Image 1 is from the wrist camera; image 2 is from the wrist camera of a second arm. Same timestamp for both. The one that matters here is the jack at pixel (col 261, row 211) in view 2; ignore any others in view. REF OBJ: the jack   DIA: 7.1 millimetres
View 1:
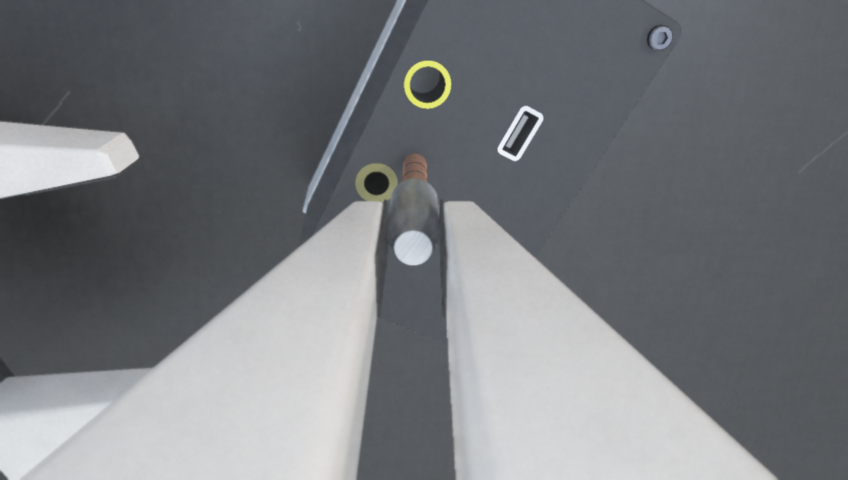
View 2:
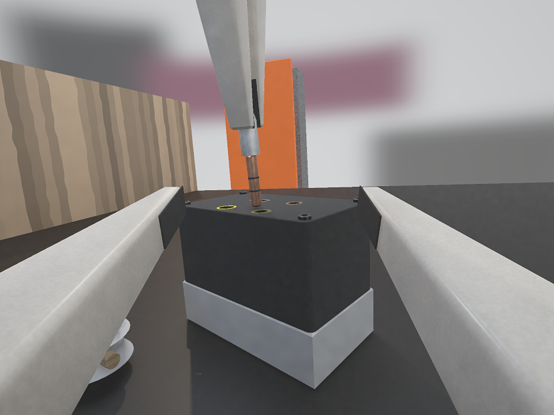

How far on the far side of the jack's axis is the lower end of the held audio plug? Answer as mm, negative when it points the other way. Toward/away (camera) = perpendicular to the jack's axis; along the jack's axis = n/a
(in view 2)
+11.8

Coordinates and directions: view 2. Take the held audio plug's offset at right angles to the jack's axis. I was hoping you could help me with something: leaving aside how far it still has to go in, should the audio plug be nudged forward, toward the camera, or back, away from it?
forward

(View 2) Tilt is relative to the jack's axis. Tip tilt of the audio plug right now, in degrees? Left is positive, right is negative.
-3°

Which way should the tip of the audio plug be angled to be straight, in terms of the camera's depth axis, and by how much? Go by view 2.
Toward the camera, 4°
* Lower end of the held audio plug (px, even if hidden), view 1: (414, 163)
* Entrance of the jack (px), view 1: (376, 183)
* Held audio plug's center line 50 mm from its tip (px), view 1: (413, 236)
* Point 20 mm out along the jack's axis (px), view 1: (378, 210)
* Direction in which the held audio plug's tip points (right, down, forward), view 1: [-0.01, -0.40, 0.92]
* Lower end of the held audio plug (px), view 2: (256, 205)
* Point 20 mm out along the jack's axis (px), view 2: (258, 175)
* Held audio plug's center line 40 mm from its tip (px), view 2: (248, 136)
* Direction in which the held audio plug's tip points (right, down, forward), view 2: [0.10, 0.96, 0.25]
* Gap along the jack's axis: 1.3 mm
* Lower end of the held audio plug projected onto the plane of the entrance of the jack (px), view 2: (257, 208)
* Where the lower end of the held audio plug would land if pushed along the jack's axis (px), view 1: (414, 162)

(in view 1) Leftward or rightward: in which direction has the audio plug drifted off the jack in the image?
Rightward

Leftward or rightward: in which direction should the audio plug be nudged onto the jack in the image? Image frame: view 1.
Leftward

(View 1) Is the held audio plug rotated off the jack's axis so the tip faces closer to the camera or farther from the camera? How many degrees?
Farther, 2°

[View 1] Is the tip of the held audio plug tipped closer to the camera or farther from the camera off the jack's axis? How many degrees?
Farther, 2°

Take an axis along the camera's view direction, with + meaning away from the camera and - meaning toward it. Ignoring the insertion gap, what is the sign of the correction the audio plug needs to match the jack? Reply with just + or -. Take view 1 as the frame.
+

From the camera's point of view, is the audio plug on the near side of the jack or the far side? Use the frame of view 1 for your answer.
The near side.
